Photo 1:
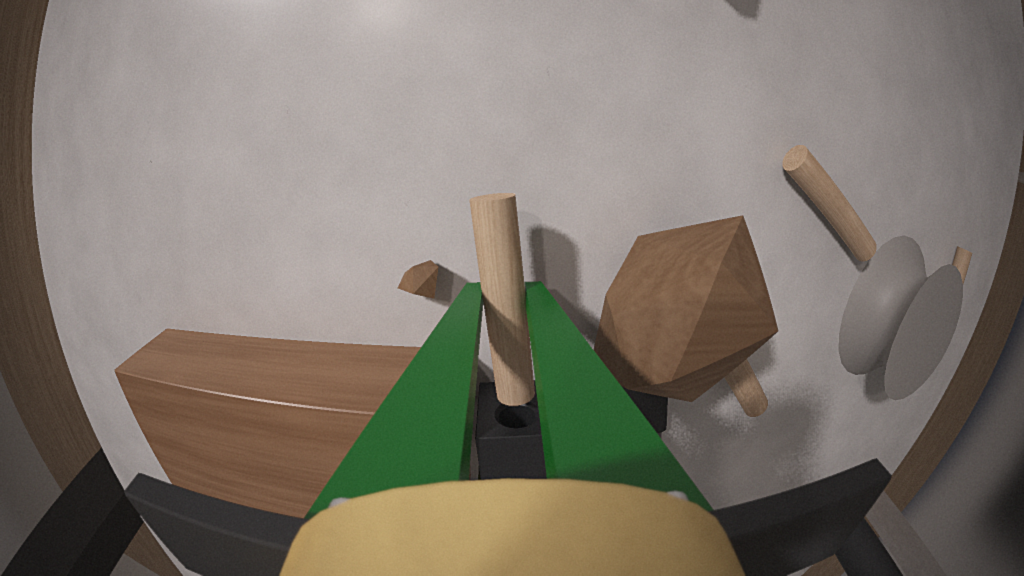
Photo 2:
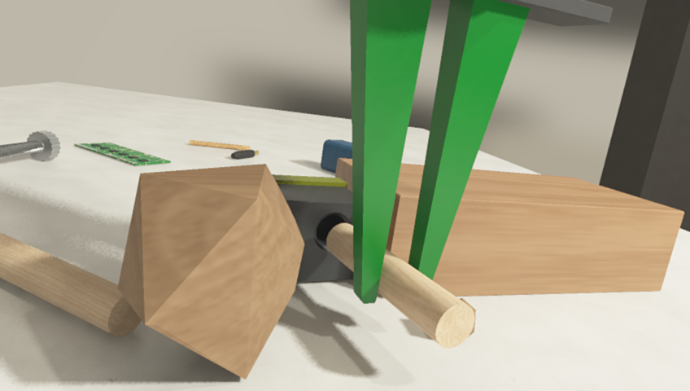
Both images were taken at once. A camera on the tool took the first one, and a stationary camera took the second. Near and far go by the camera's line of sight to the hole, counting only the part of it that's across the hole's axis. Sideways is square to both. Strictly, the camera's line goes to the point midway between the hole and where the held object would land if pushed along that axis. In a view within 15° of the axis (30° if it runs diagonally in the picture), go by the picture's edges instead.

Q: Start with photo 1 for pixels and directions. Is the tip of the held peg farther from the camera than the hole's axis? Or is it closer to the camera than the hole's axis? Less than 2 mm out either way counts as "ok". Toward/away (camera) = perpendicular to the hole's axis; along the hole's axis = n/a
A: ok

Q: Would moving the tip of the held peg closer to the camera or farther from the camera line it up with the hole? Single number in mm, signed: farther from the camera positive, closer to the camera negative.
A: 0

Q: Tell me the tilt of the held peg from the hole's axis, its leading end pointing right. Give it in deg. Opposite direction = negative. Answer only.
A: 3.2

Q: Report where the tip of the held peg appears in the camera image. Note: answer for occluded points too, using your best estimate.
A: (515,393)

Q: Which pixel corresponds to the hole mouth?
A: (516,413)

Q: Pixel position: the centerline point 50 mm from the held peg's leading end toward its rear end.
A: (502,282)

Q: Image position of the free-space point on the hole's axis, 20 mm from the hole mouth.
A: (514,375)

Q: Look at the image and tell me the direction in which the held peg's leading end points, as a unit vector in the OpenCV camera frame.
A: [0.10, 0.93, 0.36]

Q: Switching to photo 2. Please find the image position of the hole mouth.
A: (333,231)

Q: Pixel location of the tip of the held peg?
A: (341,239)

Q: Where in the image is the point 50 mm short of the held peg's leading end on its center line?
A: (402,285)

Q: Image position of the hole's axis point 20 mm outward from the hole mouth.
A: (350,246)

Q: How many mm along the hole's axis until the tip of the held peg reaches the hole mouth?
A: 11 mm

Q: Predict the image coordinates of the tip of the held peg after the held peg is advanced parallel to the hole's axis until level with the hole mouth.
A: (332,231)

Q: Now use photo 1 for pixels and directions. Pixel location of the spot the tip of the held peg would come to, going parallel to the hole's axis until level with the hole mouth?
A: (517,413)
